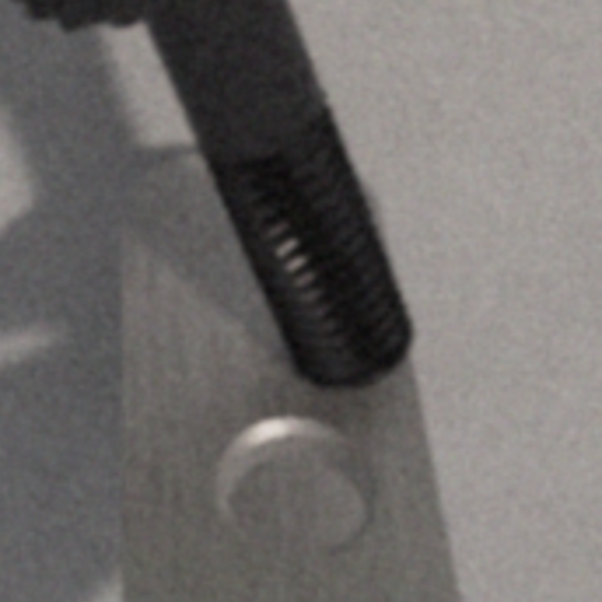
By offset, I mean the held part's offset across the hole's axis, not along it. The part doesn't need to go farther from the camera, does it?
No, it doesn't.
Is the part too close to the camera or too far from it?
Too far
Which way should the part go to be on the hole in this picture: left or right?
left
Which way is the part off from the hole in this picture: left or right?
right
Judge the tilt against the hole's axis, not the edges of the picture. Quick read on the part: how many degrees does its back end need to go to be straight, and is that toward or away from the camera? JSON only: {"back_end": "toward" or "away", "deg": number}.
{"back_end": "toward", "deg": 4}
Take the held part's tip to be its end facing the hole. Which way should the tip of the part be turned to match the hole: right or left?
Left
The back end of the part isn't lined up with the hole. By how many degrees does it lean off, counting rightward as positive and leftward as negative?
-20°
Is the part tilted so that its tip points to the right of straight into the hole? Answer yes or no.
yes
